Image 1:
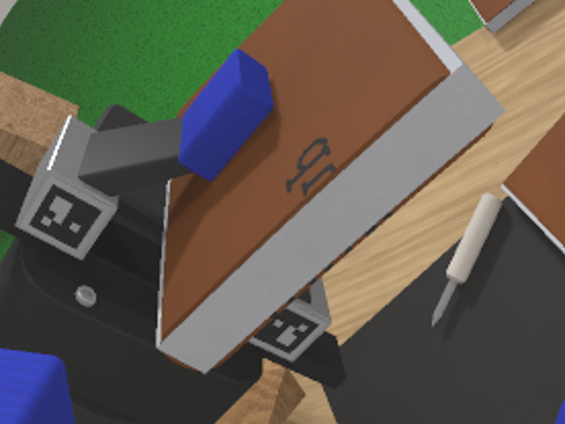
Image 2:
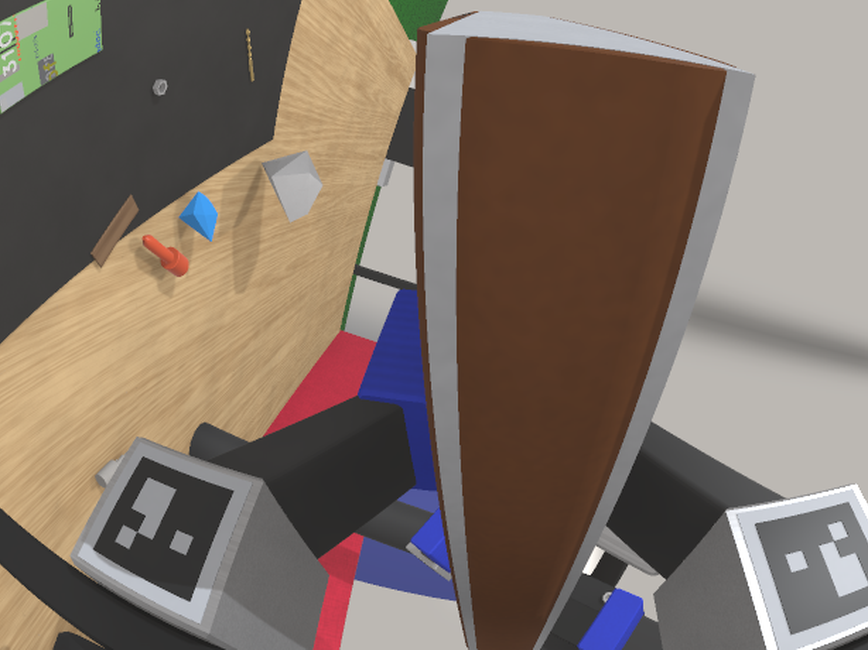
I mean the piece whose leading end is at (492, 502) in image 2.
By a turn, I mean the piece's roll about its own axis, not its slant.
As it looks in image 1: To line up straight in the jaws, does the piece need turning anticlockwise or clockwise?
Anticlockwise
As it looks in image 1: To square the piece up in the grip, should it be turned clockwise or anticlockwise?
Anticlockwise
